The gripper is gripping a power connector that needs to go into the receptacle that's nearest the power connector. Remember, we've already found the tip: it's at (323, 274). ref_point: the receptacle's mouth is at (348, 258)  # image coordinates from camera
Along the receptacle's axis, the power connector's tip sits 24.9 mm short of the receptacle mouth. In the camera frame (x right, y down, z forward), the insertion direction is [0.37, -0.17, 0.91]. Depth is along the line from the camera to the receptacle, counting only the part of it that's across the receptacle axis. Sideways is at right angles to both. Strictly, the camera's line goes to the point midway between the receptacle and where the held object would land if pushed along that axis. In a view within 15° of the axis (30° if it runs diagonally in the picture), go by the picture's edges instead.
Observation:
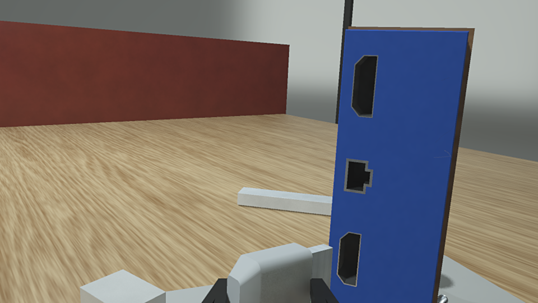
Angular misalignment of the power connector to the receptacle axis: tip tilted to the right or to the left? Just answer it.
right
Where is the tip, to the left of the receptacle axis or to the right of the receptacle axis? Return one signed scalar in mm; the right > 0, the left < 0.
-5.7
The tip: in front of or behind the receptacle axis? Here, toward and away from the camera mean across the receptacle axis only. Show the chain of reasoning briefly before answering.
Tip at (323, 274), receptacle at (348, 258)
Gap along the axis ≈ 24.9 mm
Pushed straight in, it lands at (338, 248)
Its miss has a component of 3.5 px toward the viewer
Scale that way ≈ 2.11 px/mm
Offset = 3.5 / 2.11 = 1.7 mm
Answer: in front
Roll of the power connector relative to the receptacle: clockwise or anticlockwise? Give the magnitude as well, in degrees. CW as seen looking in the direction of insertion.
anticlockwise, 3 degrees
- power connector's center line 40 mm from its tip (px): (235, 301)
